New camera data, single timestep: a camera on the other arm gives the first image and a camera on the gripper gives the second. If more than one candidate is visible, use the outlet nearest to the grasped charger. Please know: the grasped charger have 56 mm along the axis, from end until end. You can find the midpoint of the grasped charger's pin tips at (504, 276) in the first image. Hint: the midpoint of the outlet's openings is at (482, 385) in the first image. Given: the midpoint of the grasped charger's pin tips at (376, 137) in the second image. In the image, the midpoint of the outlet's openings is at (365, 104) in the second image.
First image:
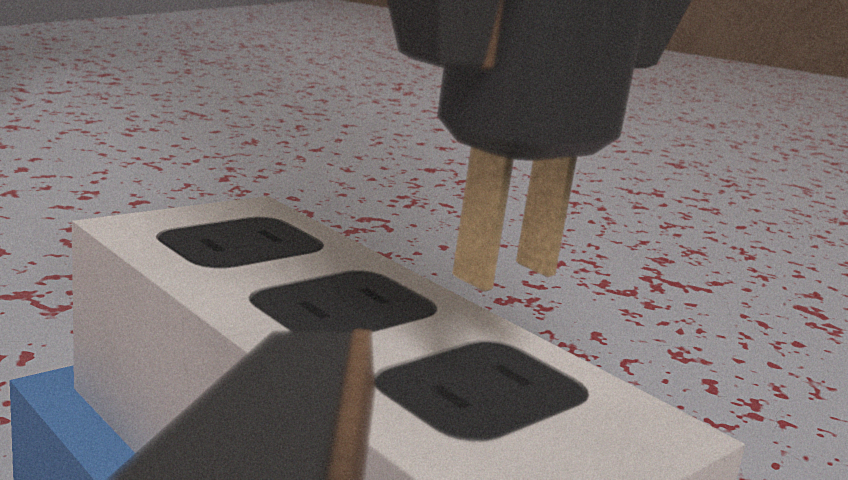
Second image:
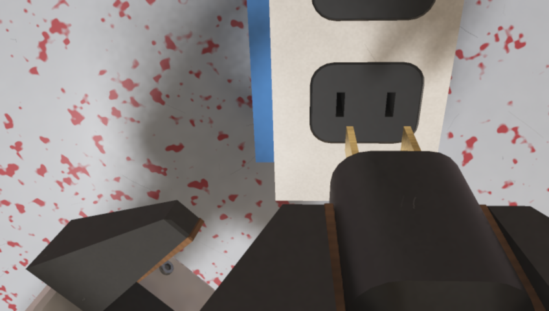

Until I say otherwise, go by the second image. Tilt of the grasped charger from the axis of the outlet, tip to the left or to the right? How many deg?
1° left

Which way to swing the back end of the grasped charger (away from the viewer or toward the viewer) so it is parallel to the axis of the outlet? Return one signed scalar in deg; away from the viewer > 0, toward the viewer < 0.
0

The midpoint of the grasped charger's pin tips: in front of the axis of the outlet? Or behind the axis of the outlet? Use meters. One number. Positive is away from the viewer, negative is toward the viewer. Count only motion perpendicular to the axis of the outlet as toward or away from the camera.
0.0006

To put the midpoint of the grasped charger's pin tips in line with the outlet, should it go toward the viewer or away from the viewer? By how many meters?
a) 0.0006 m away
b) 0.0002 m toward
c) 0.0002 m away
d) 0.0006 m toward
d

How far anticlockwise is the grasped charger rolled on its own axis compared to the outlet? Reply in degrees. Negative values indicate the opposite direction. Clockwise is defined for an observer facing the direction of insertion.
0

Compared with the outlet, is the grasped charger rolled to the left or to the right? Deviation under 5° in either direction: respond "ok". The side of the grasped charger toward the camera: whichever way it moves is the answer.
ok

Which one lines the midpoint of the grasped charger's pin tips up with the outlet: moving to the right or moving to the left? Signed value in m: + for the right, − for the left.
-0.0007
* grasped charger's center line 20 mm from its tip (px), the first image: (527, 136)
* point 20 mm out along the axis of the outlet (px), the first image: (501, 256)
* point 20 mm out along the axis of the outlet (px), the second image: (374, 143)
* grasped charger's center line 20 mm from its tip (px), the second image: (392, 188)
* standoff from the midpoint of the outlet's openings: 0.0169 m
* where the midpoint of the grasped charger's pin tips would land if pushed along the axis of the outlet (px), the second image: (368, 106)
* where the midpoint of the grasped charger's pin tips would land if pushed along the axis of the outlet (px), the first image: (487, 385)
